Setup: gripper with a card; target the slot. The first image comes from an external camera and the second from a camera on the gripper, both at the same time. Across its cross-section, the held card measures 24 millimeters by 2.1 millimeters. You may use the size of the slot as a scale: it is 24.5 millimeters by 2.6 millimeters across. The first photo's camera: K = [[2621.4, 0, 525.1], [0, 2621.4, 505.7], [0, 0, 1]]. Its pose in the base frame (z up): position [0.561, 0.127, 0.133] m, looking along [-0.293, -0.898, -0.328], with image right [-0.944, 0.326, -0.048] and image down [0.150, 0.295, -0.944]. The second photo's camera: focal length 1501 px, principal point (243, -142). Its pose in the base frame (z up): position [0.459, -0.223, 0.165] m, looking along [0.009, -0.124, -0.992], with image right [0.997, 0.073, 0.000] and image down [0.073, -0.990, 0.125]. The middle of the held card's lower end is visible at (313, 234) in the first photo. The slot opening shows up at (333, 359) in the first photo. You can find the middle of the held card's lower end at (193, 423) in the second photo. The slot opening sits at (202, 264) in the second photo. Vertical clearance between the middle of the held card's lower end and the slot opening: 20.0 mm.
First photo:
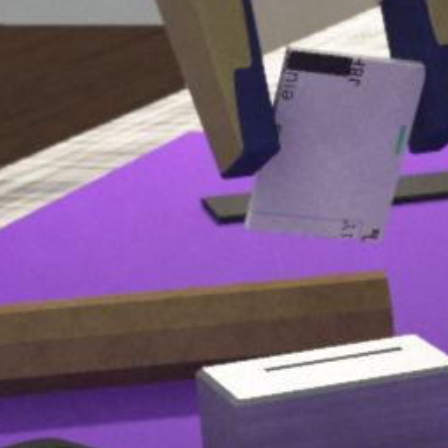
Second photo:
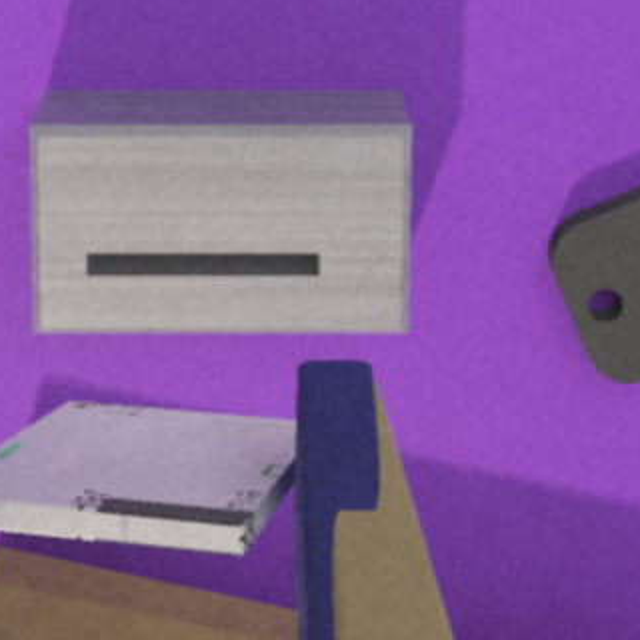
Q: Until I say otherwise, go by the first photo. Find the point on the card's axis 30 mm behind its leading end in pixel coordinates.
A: (355, 67)
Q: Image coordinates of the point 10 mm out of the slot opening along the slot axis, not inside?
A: (329, 301)
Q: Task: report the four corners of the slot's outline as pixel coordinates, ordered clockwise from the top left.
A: (261, 368), (399, 346), (405, 350), (266, 372)
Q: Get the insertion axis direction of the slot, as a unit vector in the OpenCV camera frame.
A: [0.05, 0.94, 0.33]
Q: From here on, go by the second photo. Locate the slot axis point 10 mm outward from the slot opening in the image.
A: (200, 304)
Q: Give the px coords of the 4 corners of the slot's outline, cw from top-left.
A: (85, 252), (319, 252), (319, 276), (86, 276)
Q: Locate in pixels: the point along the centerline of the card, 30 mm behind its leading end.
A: (87, 515)
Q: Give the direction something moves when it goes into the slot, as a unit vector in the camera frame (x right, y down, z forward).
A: [0.00, -0.12, 0.99]
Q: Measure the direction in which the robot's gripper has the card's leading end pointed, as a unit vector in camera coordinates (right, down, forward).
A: [0.22, 0.14, 0.96]
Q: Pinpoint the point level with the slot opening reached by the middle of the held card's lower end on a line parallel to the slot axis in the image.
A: (199, 328)
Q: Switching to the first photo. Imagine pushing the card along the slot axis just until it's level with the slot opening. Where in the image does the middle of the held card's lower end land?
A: (322, 349)
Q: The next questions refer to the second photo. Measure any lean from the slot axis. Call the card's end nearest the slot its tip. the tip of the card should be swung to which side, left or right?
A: left
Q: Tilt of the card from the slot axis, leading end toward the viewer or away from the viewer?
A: Away
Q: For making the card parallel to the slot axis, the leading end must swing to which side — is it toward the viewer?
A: Yes
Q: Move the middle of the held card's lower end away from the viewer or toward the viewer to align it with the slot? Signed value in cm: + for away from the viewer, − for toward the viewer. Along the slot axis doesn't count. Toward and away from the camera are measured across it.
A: -0.70
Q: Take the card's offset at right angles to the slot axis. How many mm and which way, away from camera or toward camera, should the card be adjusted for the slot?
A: 7.0 mm toward the camera.
